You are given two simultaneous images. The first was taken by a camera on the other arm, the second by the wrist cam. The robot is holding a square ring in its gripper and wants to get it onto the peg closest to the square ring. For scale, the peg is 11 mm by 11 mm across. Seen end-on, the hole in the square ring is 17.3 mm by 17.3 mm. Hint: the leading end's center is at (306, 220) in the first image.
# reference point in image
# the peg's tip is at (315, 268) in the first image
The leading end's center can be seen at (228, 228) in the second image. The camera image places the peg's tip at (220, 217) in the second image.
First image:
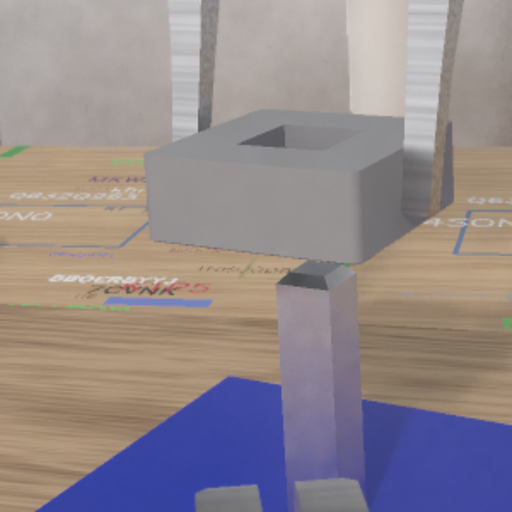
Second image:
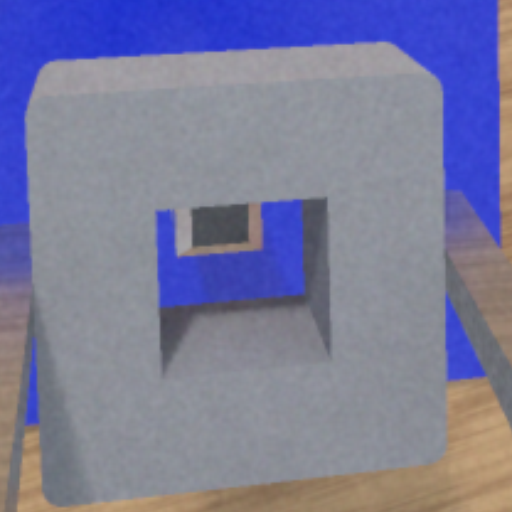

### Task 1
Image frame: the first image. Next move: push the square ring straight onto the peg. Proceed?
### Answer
Yes. It's lined up and straight, so slide it straight on.
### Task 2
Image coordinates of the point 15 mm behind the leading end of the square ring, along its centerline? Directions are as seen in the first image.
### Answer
(302, 139)
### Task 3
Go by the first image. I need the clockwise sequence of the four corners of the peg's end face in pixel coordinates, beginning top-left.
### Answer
(289, 272), (308, 260), (342, 264), (324, 276)
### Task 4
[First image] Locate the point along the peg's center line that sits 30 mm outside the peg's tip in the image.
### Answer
(308, 108)
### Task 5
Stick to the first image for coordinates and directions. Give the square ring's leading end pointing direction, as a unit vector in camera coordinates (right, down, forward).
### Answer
[0.05, 0.98, 0.18]
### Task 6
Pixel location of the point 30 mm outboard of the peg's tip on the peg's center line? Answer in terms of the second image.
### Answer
(251, 334)
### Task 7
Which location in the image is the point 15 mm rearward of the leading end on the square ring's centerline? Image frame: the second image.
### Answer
(244, 286)
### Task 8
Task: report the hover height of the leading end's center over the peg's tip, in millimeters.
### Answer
9.8 mm
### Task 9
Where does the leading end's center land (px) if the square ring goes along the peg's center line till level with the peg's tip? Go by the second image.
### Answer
(219, 197)
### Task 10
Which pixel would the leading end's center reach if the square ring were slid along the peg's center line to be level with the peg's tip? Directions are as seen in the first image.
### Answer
(309, 272)
